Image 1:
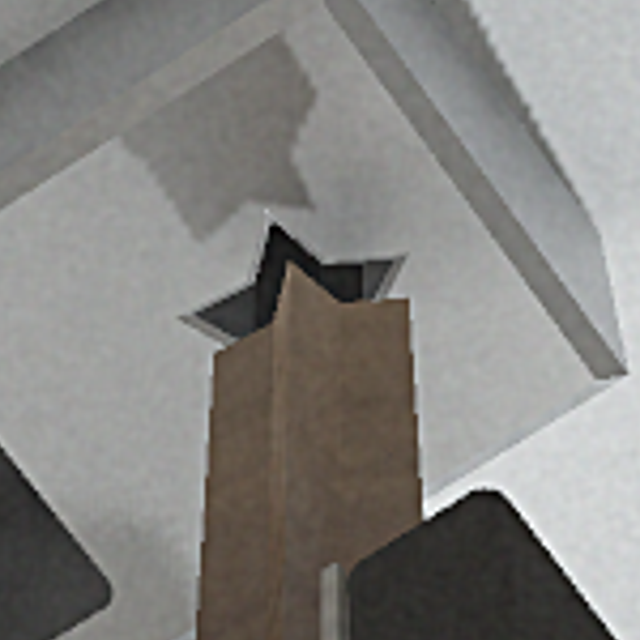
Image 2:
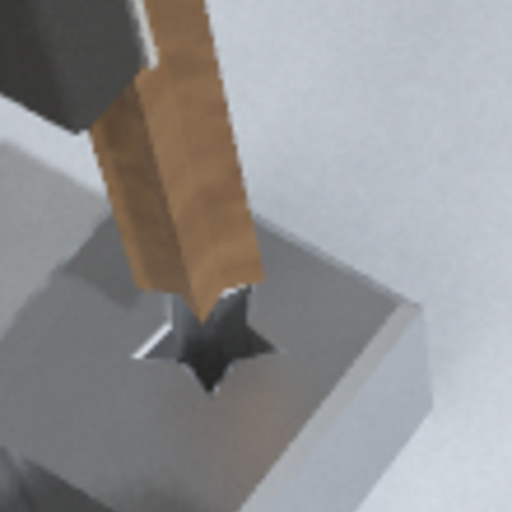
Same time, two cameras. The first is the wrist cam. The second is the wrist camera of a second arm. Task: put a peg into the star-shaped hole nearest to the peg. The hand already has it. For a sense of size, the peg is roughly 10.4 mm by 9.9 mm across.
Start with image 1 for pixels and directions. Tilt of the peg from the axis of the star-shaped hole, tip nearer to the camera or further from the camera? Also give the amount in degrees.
0°
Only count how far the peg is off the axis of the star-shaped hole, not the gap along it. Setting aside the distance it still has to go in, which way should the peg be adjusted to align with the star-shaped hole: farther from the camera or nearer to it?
Farther
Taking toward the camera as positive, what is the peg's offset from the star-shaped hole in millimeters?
2 mm
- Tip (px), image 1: [321, 352]
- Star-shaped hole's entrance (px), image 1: [302, 320]
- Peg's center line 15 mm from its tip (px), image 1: [321, 494]
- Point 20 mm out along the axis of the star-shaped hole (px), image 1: [301, 502]
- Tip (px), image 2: [201, 268]
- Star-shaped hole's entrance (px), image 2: [209, 332]
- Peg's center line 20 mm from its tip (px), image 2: [165, 128]
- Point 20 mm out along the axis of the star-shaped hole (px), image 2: [174, 203]
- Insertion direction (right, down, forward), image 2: [-0.02, 0.46, 0.89]
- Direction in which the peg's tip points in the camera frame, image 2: [-0.02, 0.46, 0.89]
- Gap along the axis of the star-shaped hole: 7 mm
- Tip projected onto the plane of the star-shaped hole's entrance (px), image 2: [213, 312]
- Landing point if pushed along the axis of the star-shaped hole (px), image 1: [320, 292]
